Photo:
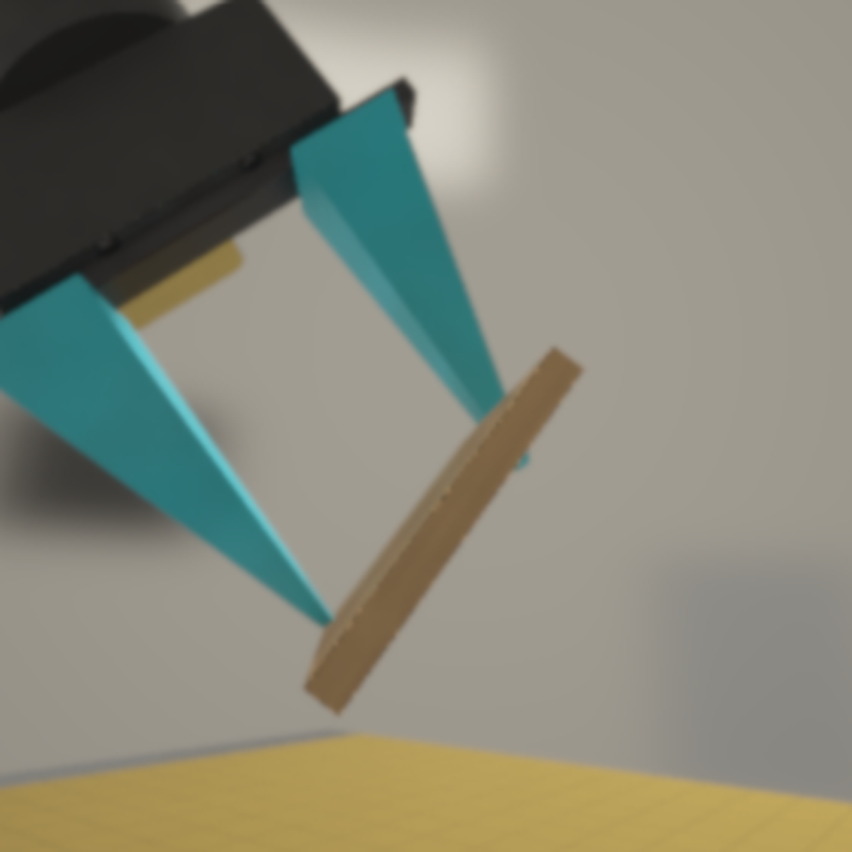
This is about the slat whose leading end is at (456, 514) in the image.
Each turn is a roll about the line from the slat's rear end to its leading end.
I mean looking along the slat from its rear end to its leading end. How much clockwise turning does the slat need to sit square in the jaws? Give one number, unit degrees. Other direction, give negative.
-15.4
